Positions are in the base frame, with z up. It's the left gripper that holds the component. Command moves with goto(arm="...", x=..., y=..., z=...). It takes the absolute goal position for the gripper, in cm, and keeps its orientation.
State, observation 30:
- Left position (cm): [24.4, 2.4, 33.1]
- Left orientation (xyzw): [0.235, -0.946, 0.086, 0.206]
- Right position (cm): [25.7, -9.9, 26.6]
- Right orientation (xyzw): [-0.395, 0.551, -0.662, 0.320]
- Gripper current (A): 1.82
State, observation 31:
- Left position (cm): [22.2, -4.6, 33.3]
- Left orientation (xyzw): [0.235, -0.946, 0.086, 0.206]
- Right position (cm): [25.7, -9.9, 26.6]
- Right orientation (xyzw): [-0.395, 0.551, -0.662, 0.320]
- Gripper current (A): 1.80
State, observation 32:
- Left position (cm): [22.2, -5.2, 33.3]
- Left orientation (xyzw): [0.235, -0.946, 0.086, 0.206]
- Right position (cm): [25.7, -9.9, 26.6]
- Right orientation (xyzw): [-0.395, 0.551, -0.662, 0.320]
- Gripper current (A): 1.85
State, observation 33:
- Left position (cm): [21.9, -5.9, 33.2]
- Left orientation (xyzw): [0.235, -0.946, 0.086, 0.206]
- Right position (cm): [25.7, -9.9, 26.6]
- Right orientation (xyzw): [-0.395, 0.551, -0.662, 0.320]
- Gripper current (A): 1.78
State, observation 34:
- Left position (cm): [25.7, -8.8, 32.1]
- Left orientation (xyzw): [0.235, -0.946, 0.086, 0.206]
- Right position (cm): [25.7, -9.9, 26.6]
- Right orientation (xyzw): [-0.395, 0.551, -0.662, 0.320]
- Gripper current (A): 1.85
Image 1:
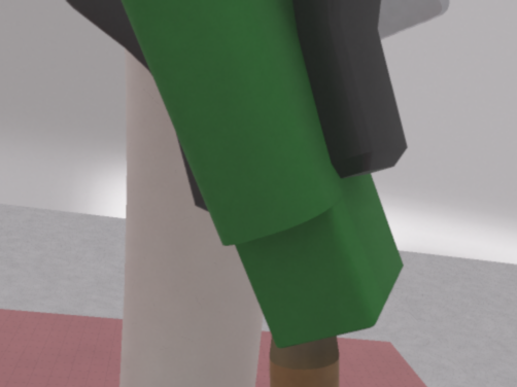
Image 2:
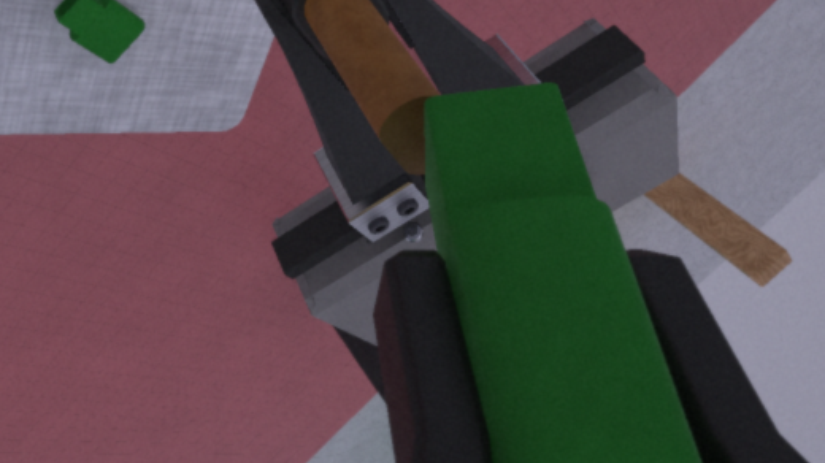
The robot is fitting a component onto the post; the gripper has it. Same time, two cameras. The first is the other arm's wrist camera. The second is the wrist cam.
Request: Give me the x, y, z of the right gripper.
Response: [25.7, -9.9, 26.6]
